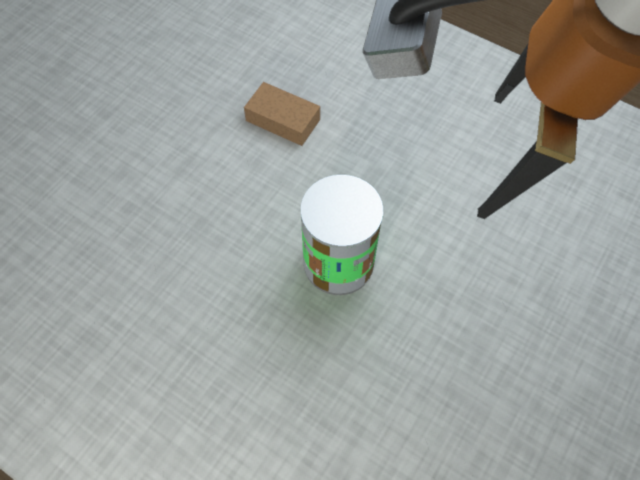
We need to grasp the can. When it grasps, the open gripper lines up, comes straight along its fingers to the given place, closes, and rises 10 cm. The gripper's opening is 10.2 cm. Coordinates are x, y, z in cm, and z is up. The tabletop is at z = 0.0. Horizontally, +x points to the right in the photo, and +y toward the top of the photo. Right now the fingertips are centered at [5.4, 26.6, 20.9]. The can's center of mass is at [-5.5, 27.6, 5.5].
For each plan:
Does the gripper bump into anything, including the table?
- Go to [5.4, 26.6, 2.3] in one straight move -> No
